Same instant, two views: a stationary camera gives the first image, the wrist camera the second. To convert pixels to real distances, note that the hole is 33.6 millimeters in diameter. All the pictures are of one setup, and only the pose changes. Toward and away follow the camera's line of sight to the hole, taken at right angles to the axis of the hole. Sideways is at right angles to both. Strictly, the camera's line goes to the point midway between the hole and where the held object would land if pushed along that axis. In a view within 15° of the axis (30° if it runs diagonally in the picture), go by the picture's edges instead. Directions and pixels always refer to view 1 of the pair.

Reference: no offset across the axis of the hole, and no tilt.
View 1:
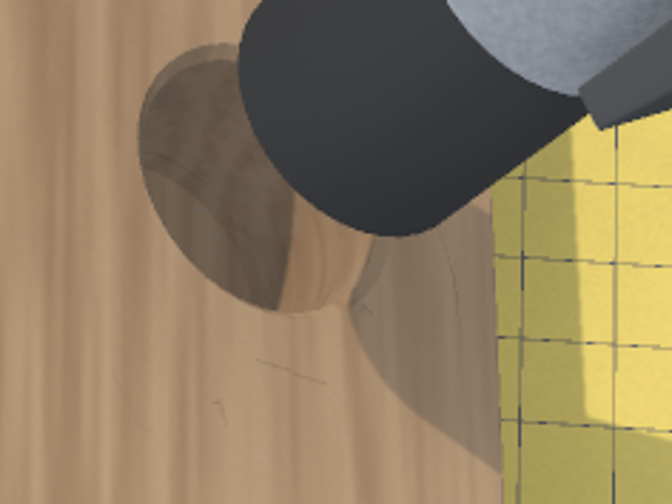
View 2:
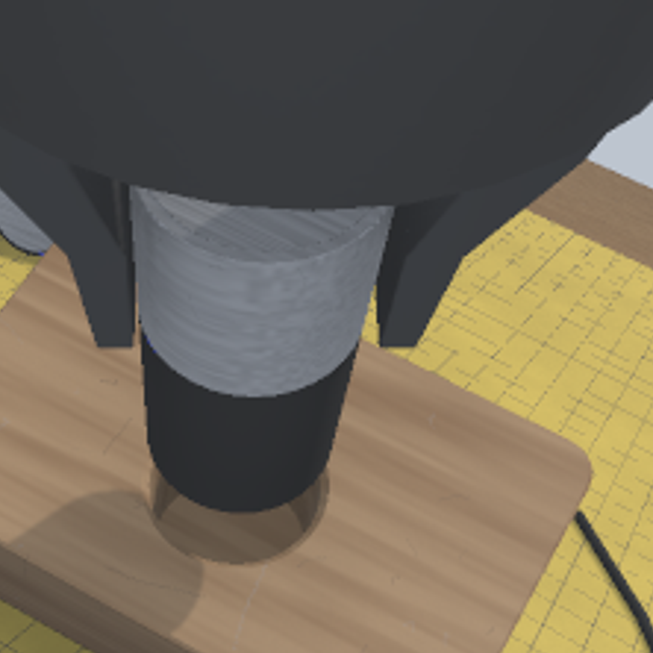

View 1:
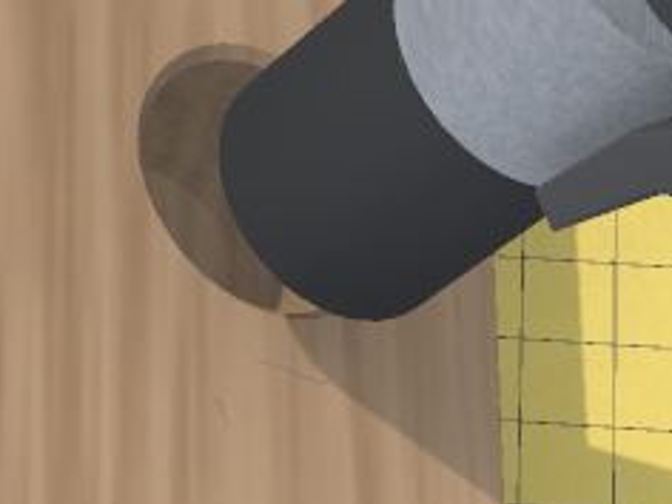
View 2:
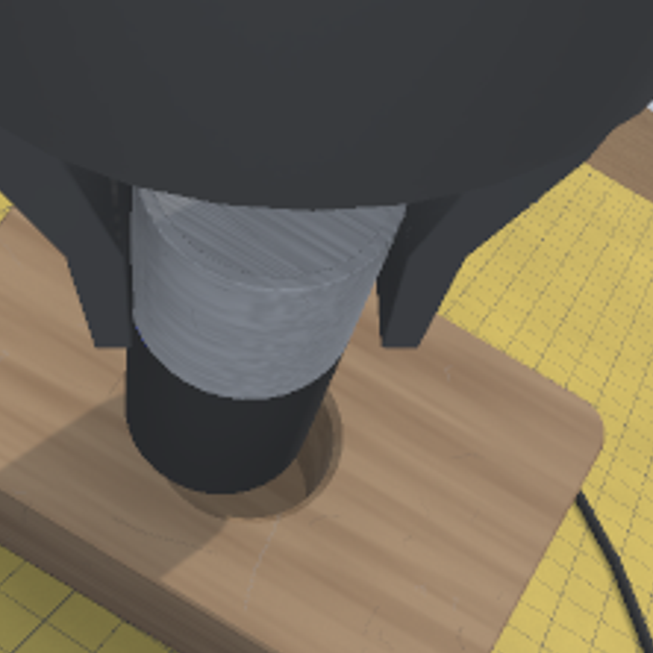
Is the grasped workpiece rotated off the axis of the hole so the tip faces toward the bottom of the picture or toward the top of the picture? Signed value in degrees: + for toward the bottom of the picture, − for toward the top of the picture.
0
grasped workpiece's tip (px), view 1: (334, 194)
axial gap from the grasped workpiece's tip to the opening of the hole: 0.88 cm

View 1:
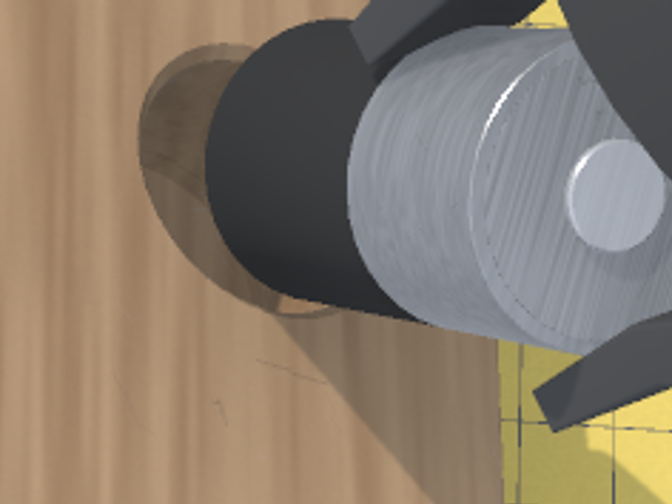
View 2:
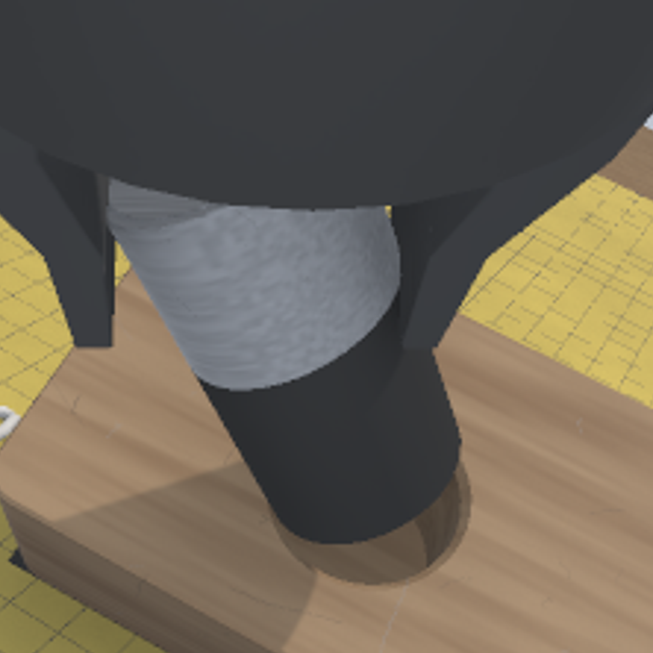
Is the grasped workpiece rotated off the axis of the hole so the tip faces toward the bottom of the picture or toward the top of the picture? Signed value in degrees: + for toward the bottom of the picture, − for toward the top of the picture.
-20
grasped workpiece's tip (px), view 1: (329, 161)
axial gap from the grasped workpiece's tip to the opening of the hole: 1.05 cm

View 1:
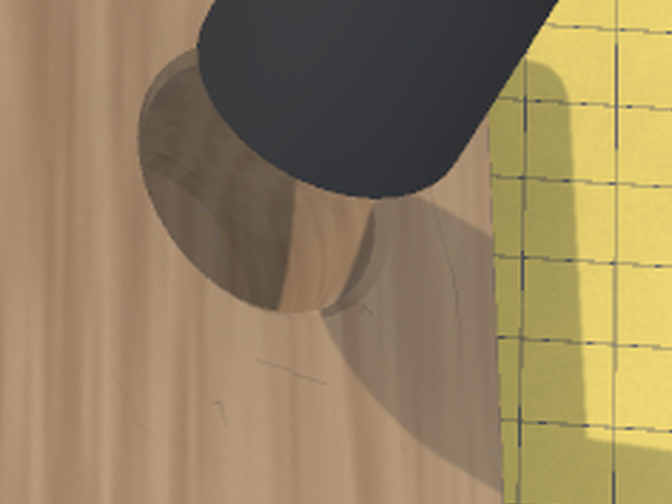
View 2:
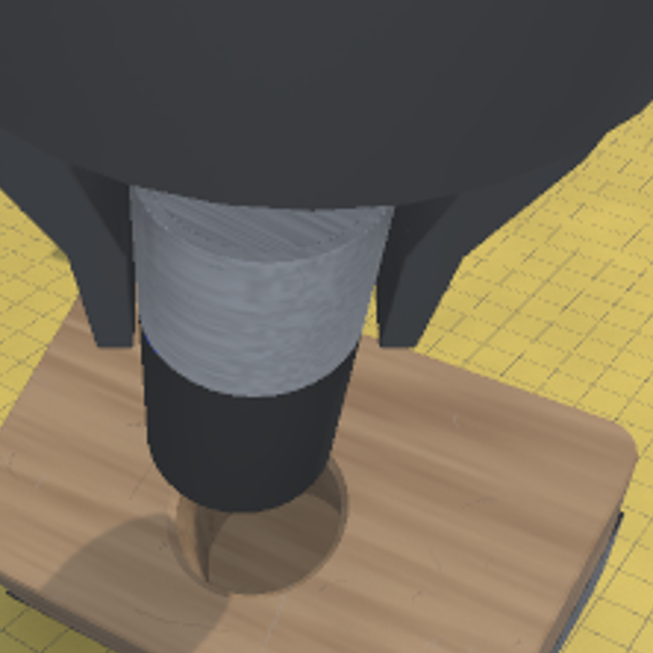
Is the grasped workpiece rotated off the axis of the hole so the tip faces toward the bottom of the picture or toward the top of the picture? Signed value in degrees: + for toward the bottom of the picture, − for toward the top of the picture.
16
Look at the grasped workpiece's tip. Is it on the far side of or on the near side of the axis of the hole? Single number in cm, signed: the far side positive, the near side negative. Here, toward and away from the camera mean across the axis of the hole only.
-0.50
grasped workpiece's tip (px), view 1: (331, 89)
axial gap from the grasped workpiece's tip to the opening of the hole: 2.20 cm

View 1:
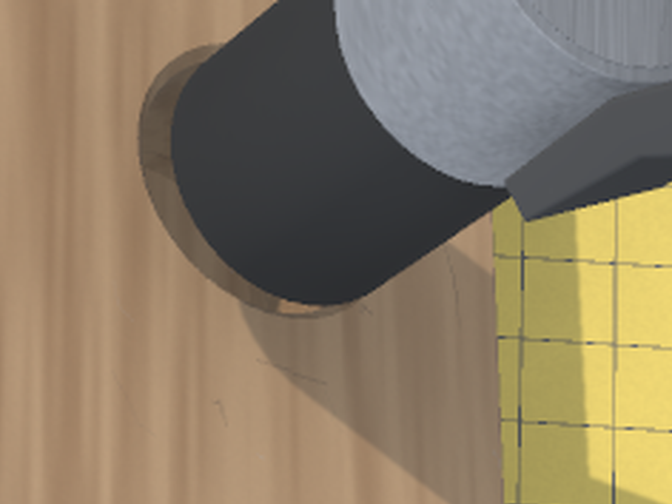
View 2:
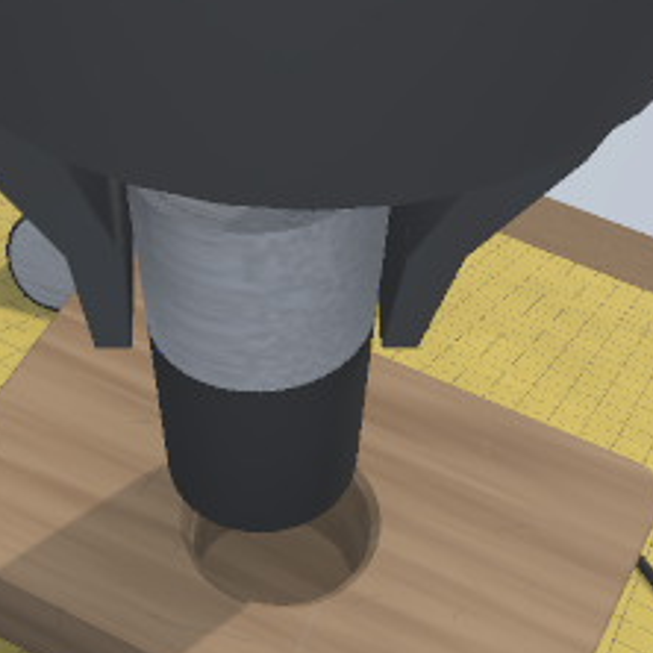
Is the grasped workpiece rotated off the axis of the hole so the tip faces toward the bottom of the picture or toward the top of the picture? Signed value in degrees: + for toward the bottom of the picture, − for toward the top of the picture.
-1
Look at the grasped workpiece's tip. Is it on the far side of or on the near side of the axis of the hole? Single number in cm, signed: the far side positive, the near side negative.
-0.73
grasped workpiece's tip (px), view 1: (291, 174)
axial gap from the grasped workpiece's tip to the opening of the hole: 1.09 cm
